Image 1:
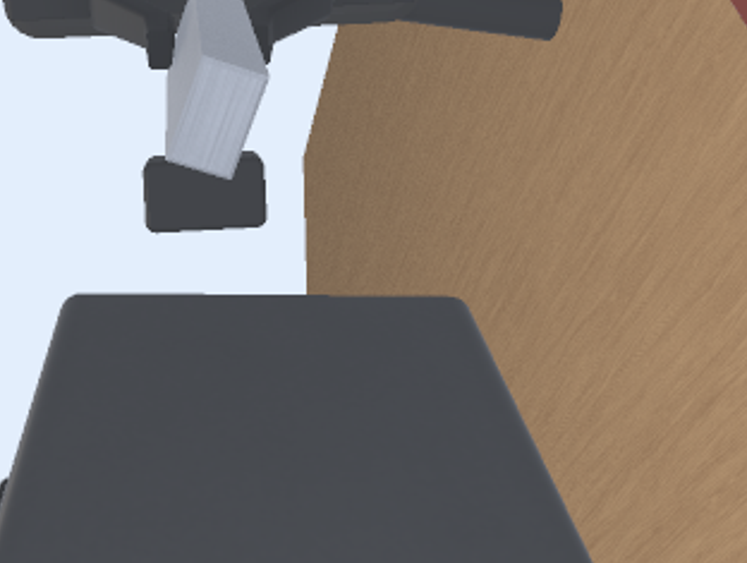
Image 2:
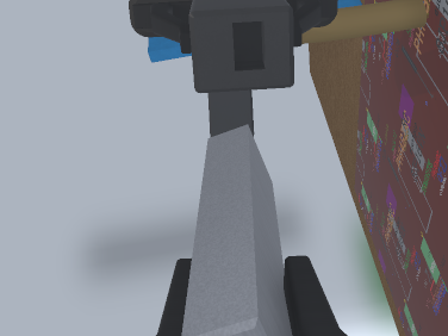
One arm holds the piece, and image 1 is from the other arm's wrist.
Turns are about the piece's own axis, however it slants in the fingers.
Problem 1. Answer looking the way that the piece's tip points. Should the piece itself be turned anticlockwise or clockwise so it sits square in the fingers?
Clockwise
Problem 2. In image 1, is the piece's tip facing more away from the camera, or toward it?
Toward
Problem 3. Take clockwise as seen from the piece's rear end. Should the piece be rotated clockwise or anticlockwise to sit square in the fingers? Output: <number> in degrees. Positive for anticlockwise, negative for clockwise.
-22
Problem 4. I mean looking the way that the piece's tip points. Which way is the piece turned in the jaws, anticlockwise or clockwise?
Anticlockwise
